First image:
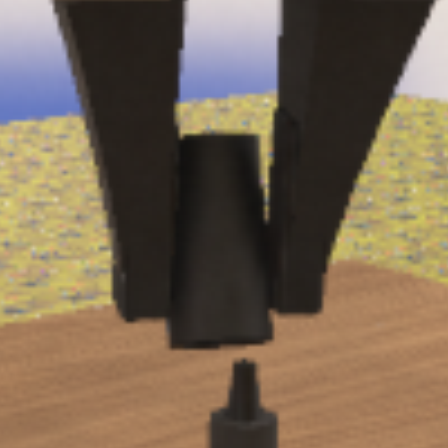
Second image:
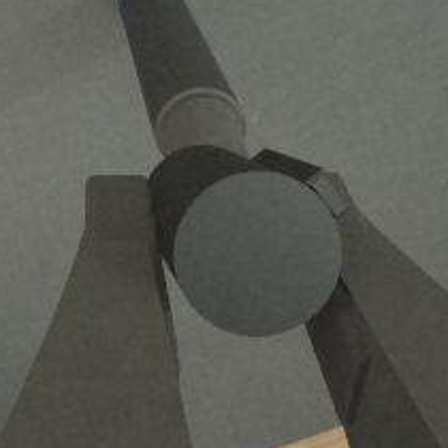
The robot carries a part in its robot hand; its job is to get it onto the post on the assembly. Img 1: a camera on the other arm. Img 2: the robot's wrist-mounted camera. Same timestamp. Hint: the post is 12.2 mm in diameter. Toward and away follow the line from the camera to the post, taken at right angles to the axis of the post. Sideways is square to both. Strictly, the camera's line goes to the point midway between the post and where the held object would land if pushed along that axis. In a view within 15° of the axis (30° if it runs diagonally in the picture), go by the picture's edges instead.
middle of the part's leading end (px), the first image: x=220, y=344
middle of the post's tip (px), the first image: x=245, y=362
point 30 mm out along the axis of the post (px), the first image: x=250, y=179
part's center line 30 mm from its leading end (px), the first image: x=208, y=160
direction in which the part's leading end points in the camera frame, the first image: [0.06, 0.99, -0.09]
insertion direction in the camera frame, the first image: [0.00, 0.97, 0.26]
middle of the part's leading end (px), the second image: x=202, y=205
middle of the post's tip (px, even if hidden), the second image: x=226, y=197
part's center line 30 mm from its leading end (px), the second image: x=250, y=248
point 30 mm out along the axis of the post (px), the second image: x=278, y=327
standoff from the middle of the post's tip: 3.0 mm
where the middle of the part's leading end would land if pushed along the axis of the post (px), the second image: x=198, y=194
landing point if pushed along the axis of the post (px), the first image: x=220, y=362
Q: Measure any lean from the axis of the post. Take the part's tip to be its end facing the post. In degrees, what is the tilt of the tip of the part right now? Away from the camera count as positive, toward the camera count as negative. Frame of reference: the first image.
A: -20°
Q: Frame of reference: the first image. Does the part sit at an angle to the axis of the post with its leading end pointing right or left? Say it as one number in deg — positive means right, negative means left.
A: +5
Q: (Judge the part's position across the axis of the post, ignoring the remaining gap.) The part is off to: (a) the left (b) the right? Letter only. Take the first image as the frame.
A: a
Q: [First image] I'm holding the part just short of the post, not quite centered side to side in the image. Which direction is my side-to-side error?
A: Leftward.
